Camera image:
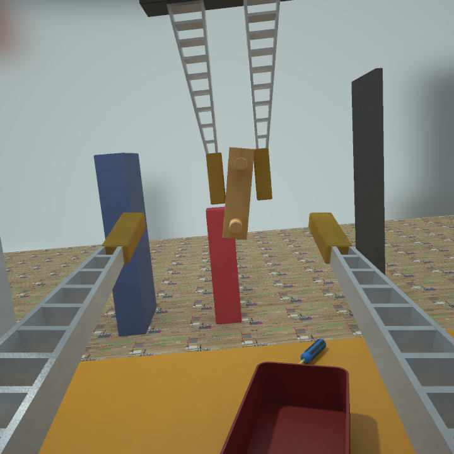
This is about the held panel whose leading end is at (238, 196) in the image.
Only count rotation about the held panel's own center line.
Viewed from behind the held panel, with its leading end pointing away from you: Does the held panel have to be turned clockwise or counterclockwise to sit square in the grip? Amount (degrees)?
clockwise, 9.7 degrees

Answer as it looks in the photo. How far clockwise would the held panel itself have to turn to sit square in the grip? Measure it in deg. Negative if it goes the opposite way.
-9.7

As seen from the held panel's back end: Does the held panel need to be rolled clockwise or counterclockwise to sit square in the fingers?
clockwise
